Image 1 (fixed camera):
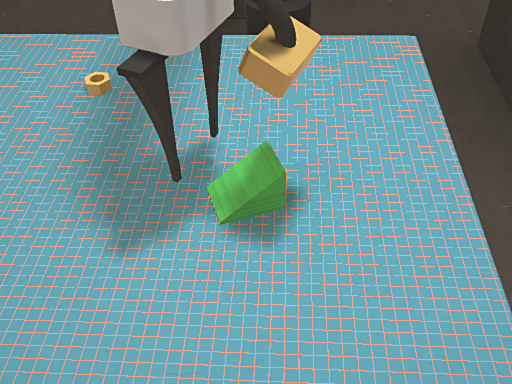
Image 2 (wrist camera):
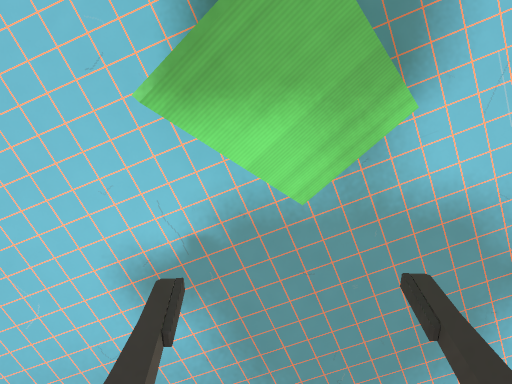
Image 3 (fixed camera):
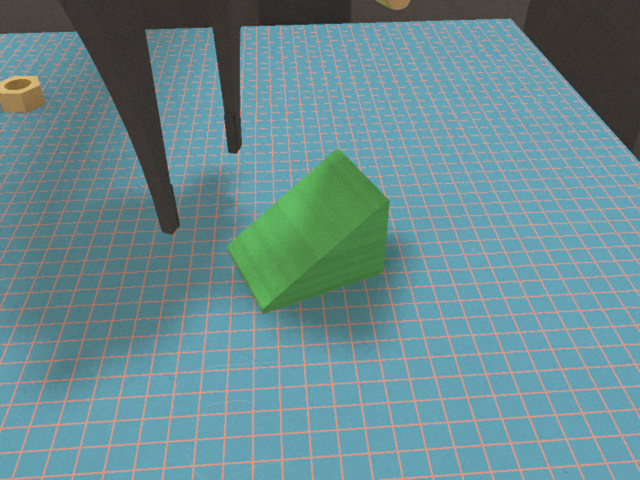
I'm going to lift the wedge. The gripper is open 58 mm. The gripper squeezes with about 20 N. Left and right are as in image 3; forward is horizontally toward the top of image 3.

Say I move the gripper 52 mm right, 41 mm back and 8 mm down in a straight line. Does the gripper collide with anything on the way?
Yes
